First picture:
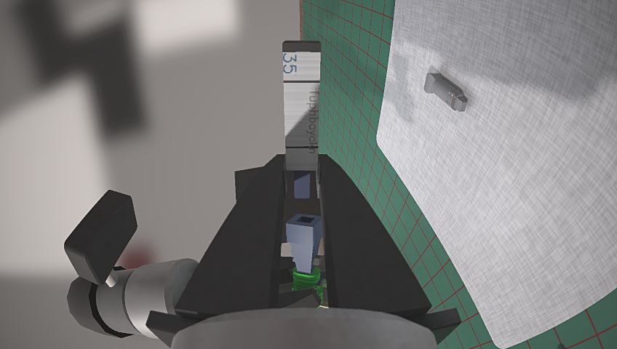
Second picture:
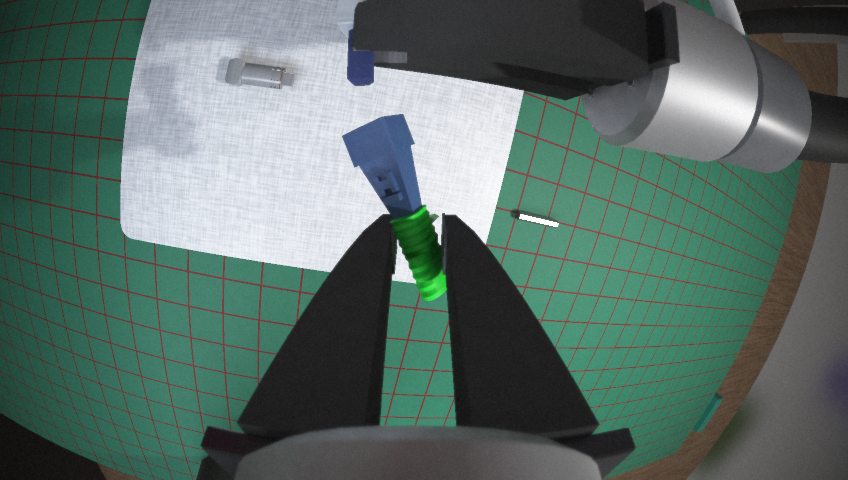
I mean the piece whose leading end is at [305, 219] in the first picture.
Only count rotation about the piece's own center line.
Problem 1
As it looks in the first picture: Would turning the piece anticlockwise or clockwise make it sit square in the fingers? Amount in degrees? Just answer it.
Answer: anticlockwise, 23 degrees
